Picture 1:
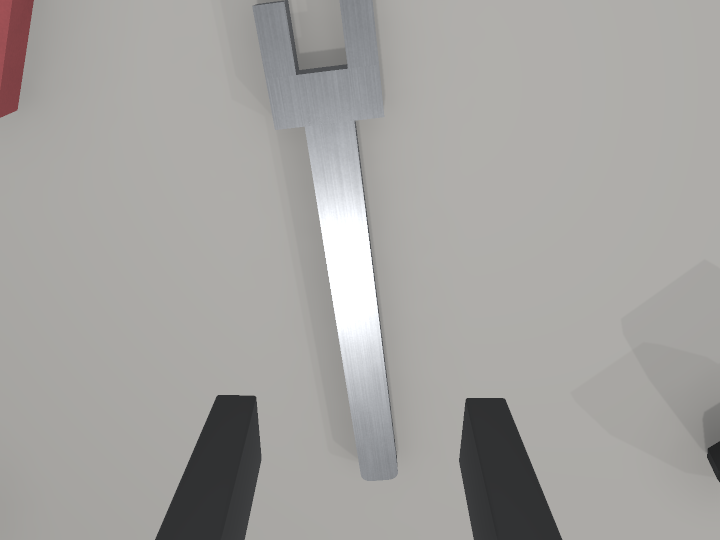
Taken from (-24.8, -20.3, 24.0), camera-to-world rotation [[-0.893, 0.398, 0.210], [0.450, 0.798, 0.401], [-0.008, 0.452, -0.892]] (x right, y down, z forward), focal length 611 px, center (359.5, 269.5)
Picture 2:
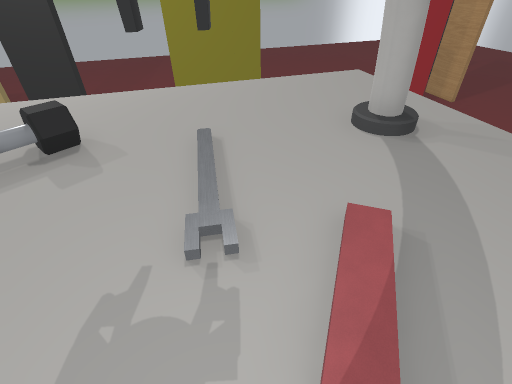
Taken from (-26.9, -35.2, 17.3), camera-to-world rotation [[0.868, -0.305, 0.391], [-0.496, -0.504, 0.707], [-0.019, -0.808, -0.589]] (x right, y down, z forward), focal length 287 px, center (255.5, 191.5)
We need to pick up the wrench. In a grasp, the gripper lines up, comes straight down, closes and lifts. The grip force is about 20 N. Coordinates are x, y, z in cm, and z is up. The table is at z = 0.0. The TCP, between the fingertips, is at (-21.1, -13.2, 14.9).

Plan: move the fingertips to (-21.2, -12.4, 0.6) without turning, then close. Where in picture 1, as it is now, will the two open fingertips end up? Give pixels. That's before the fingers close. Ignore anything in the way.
(324, 199) and (421, 200)

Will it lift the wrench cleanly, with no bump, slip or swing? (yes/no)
no

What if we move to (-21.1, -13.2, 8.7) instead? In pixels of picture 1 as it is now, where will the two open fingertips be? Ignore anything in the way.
(293, 279) and (431, 281)

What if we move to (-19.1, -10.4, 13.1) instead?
(261, 485) and (421, 487)
